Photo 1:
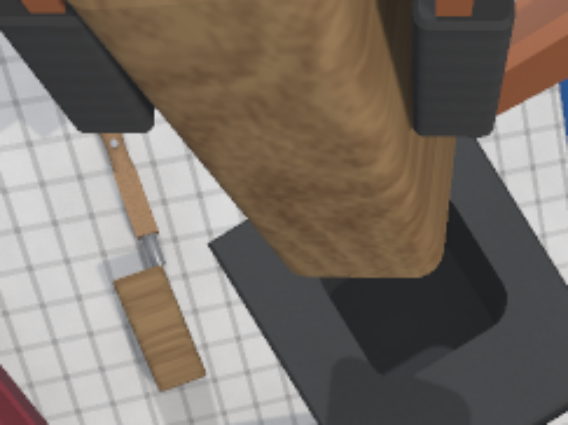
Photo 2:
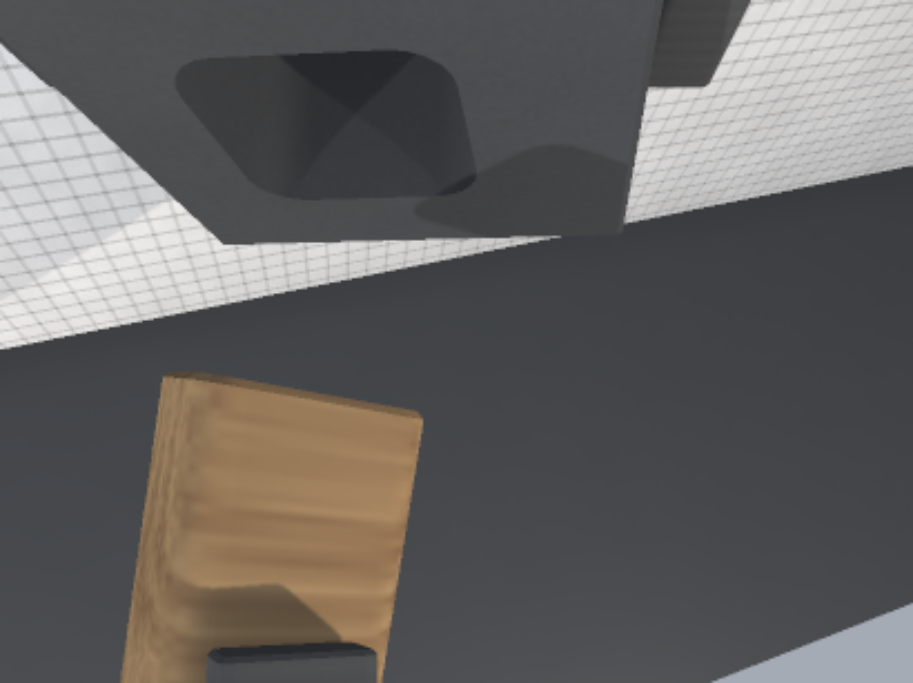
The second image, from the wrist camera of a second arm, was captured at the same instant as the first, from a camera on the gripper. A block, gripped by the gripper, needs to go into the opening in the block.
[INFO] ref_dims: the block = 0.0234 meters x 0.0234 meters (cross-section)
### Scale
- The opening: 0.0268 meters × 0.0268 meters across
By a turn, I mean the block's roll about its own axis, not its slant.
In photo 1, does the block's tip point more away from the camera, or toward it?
away
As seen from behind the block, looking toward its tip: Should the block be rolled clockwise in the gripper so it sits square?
no
